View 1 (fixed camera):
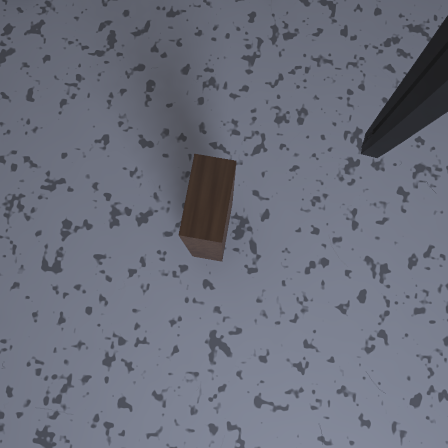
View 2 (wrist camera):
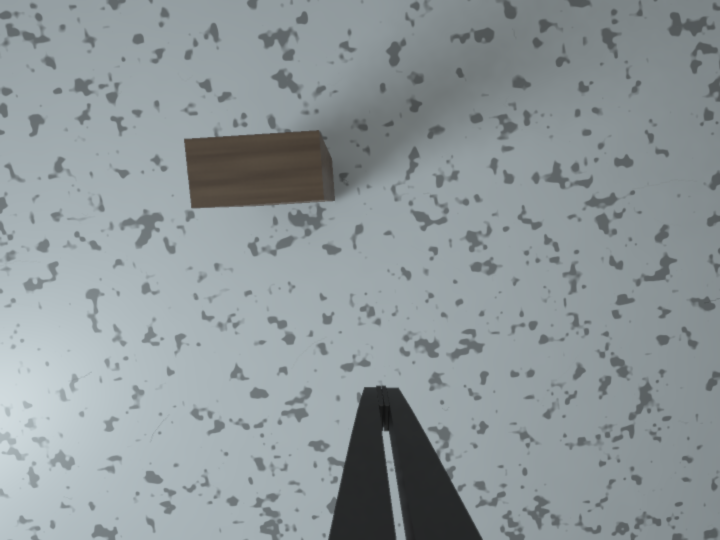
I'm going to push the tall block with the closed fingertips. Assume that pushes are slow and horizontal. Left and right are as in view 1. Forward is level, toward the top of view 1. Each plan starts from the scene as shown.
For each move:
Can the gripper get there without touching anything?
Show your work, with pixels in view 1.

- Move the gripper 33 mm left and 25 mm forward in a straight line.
Path of the gripper's tip: (369, 147) to (298, 97)
Height above the table: 118 mm to 118 mm
Nothing is in the way.
Answer: Yes.

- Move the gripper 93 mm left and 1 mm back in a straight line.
Path of the gripper's tip: (369, 147) to (174, 148)
Height above the table: 118 mm to 118 mm
Nothing is in the way.
Answer: Yes.

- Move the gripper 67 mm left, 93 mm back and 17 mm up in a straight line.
Path of the gripper's tip: (369, 147) to (231, 352)
Height above the table: 118 mm to 134 mm
Nothing is in the way.
Answer: Yes.
